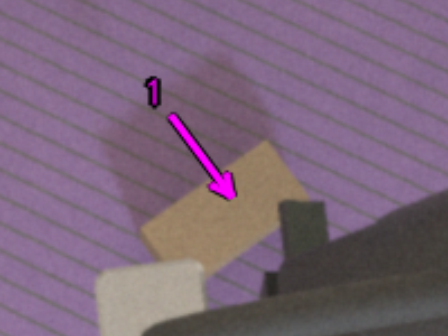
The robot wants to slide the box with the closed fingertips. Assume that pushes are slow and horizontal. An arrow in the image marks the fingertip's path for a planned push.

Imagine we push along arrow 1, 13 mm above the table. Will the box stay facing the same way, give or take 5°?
No
